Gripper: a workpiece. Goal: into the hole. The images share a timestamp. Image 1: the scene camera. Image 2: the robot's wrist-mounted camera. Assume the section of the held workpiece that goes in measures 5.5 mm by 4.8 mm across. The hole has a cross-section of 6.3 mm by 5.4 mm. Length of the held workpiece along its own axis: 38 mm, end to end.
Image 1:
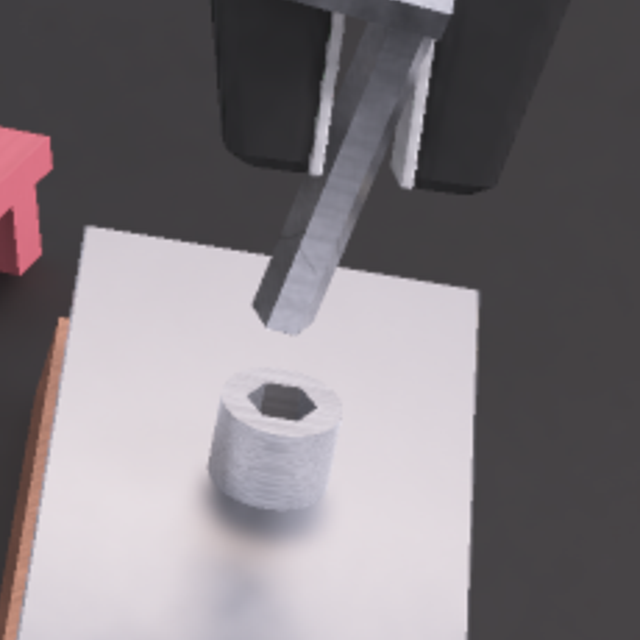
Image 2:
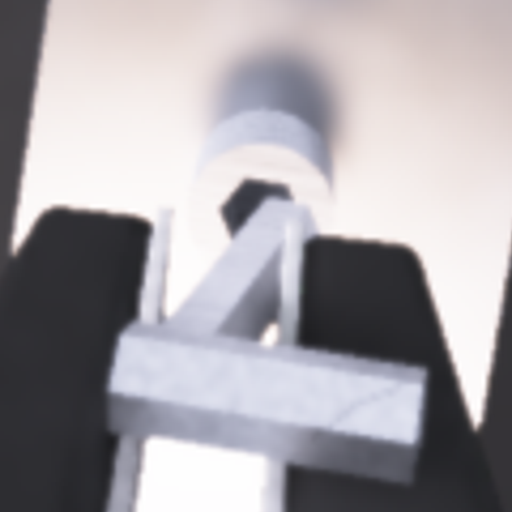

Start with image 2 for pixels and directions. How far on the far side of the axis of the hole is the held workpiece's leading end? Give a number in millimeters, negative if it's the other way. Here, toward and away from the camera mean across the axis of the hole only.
-2.8
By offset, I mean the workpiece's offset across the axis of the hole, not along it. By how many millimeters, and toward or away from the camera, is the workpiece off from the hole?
2.8 mm toward the camera.
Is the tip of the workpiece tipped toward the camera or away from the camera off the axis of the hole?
away
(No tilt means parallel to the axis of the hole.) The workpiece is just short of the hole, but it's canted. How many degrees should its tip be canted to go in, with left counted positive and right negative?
+8°
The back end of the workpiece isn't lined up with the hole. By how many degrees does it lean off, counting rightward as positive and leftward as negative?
-8°
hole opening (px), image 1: (282, 401)
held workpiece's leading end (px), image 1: (281, 316)
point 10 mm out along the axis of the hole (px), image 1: (300, 304)
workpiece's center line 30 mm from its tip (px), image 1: (392, 49)
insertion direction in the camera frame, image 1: [-0.15, 0.86, 0.49]
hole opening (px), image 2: (260, 216)
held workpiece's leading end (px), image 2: (285, 236)
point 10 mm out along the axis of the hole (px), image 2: (255, 271)
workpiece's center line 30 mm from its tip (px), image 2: (195, 356)
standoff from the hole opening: 10.3 mm
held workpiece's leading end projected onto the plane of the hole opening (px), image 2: (288, 180)
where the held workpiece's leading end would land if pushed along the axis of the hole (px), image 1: (262, 416)
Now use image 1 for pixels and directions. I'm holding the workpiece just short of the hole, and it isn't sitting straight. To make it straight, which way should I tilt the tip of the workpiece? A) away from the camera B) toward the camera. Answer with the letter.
B
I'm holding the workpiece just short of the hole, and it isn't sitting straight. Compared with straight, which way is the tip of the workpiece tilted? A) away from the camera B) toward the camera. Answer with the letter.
A
